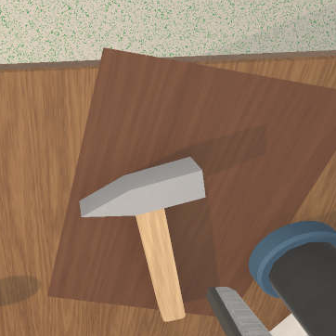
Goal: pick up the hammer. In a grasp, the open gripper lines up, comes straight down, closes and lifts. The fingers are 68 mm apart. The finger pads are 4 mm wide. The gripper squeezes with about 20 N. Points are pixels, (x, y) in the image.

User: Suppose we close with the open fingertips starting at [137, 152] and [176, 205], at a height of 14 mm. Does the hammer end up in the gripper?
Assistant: Yes
